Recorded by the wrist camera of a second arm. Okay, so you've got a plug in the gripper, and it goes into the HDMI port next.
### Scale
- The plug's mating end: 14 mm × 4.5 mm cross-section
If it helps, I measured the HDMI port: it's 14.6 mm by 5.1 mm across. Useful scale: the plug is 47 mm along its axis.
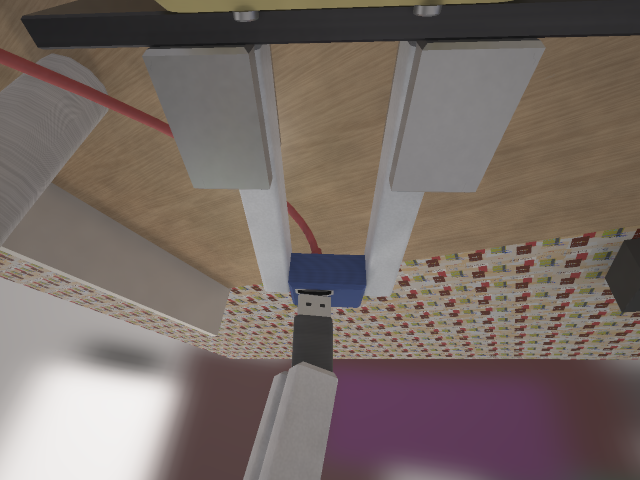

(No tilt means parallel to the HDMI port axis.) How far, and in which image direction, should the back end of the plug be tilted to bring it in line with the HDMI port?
2° to the left
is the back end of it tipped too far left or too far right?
right
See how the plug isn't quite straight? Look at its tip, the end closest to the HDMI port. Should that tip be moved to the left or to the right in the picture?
Right
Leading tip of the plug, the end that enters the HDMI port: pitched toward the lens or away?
Toward the lens
